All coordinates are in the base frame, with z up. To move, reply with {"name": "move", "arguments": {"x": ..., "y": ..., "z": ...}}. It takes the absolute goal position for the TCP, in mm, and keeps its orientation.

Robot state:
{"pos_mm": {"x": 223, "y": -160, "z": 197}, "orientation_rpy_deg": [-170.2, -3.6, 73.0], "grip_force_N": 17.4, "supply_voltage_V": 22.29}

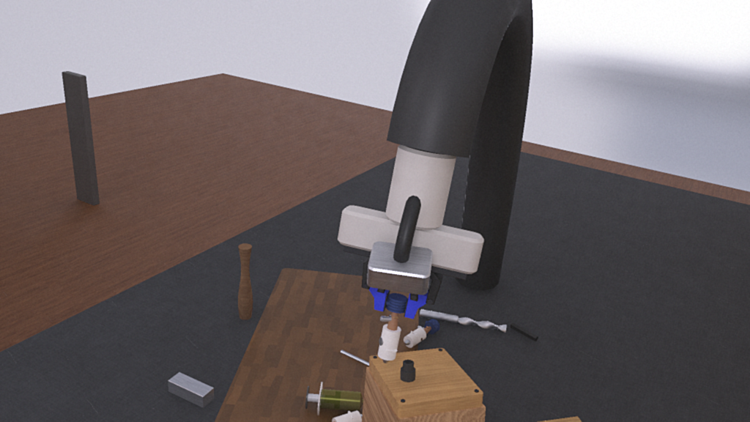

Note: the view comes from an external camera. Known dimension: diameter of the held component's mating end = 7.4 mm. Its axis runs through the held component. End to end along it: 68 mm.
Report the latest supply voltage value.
22.29 V
